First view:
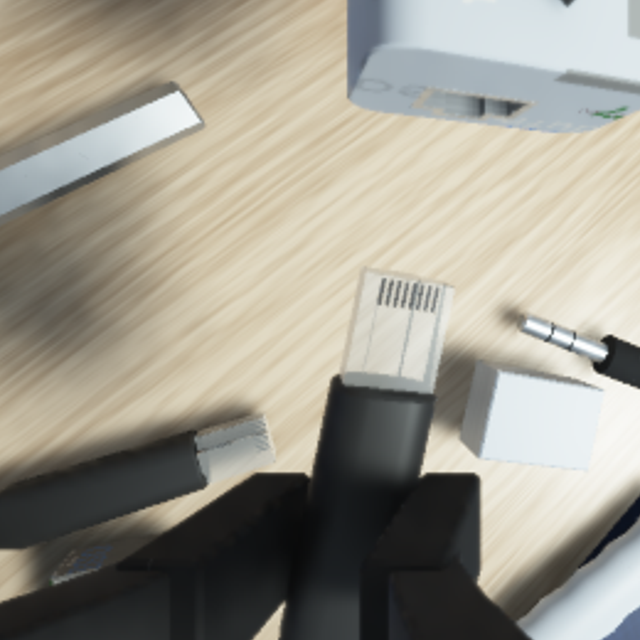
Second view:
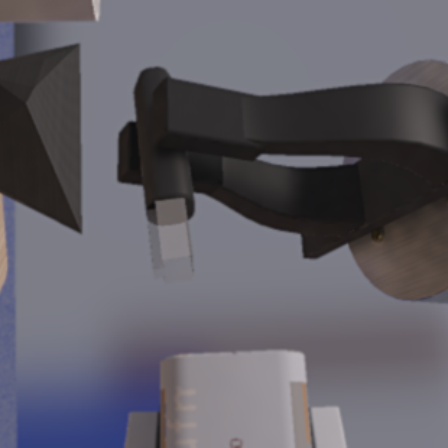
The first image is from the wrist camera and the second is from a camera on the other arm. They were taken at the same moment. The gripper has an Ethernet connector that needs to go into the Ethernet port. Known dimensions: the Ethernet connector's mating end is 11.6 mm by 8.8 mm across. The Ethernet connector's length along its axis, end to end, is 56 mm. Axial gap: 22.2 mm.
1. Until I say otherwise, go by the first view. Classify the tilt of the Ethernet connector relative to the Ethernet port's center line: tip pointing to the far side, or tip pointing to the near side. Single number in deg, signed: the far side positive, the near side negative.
-4
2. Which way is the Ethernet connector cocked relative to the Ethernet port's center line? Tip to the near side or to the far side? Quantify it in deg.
near side, 4°
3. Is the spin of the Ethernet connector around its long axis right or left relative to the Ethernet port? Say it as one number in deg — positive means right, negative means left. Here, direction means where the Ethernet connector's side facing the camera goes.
-2
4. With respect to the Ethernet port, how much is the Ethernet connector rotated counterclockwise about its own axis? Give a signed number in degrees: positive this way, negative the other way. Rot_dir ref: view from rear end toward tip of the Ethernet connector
+2
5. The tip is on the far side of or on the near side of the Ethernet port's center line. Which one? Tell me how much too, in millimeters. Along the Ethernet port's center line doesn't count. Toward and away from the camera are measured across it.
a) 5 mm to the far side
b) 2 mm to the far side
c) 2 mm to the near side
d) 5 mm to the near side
a
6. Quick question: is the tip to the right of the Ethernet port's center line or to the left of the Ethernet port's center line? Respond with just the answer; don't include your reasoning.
left
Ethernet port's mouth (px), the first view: (473, 104)
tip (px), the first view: (407, 276)
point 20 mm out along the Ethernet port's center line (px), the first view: (473, 258)
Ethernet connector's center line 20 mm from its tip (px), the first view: (377, 419)
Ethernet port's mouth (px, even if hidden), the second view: (213, 370)
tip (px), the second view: (178, 270)
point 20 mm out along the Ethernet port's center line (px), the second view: (210, 270)
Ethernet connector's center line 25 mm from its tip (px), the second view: (166, 175)
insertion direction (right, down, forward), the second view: [0.05, 0.88, -0.47]
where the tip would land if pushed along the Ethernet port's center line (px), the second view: (179, 377)
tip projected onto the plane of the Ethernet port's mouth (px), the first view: (407, 111)
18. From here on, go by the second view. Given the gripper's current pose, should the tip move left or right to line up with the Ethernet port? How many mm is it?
right, 7 mm
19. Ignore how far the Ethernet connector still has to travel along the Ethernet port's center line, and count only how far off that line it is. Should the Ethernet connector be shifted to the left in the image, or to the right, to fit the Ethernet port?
It should be shifted to the right.
